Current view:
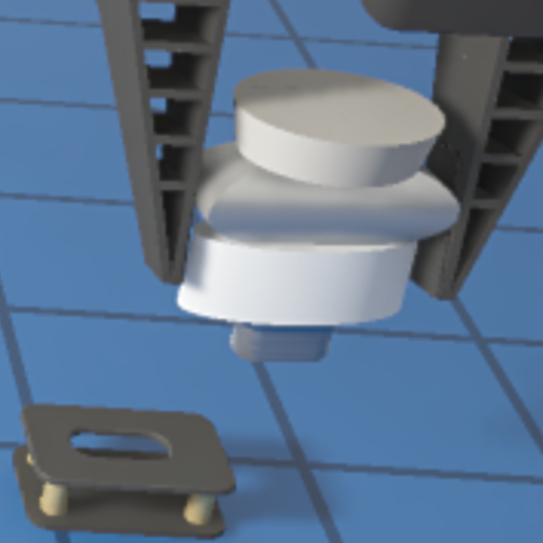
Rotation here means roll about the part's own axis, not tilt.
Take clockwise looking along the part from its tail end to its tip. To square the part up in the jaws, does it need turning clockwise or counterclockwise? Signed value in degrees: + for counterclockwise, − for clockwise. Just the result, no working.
-6

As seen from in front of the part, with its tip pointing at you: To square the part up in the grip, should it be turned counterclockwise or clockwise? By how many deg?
Counterclockwise, 6 degrees
